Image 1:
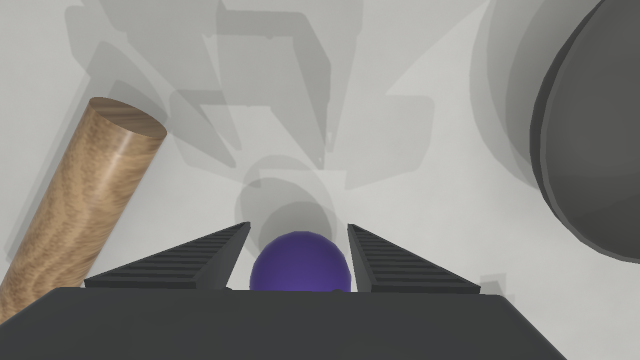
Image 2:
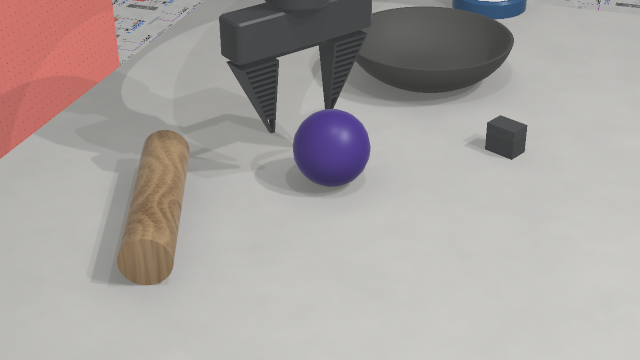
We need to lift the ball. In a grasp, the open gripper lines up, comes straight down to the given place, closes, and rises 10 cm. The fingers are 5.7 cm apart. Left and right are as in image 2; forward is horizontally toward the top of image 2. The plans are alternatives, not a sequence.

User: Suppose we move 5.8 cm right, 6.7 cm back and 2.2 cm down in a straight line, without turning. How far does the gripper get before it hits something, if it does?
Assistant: About 2.5 cm

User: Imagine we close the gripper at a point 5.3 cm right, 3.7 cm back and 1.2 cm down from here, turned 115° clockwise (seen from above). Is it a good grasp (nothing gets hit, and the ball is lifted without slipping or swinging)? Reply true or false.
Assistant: false
